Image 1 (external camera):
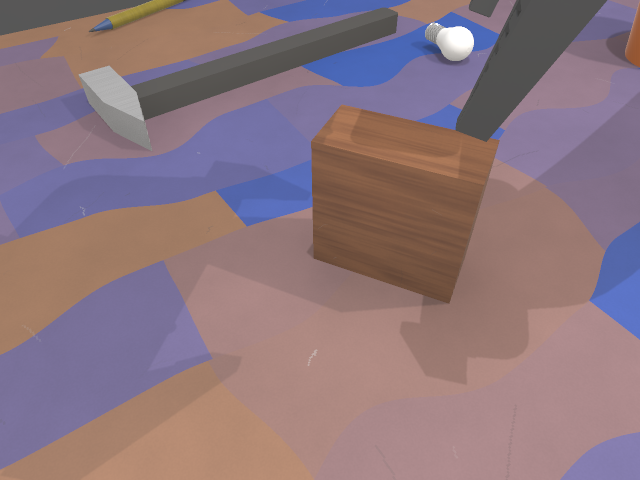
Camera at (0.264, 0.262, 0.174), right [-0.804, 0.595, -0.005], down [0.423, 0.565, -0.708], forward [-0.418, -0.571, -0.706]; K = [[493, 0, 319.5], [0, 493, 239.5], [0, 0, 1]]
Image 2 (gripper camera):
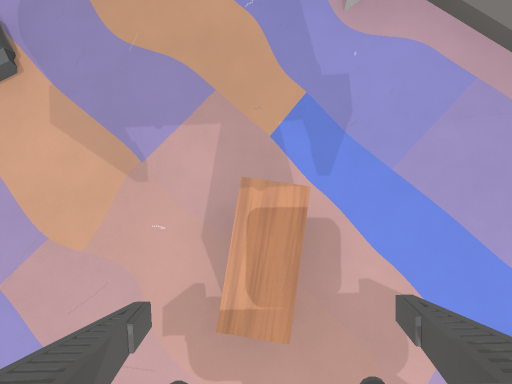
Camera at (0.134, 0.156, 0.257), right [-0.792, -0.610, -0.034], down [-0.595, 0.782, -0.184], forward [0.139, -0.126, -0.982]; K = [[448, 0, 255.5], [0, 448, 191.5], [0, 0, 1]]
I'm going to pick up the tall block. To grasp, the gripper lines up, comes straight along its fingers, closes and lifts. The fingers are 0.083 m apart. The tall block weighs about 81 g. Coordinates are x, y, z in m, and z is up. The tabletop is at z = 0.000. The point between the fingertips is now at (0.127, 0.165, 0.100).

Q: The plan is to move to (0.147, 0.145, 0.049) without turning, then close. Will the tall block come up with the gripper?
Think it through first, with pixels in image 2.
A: Open fingertips: (174, 242) and (353, 237)
Their height above the table: 0.049 m
Way in: clear.
The fingers overlap it by 0.019 m from their tips.
Width at the pads: 0.032 m
Once gripped, the pads press on it about 10° from head-on.
Weight: about 81 g
Center of mass: (265, 260)
The pads can hold that.
Answer: Yes
